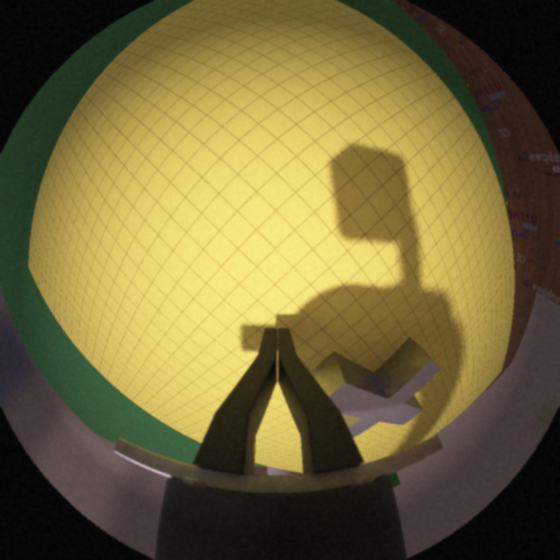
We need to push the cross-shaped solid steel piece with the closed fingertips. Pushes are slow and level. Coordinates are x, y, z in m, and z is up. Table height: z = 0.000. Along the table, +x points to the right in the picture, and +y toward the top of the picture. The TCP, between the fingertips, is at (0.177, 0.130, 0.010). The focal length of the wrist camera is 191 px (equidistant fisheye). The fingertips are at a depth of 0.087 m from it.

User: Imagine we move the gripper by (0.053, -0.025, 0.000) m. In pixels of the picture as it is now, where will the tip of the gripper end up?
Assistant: (367, 370)

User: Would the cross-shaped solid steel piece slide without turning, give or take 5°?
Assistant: No.

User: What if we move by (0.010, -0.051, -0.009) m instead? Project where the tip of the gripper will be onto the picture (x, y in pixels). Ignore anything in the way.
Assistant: (292, 393)

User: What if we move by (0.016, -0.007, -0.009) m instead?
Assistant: (306, 343)
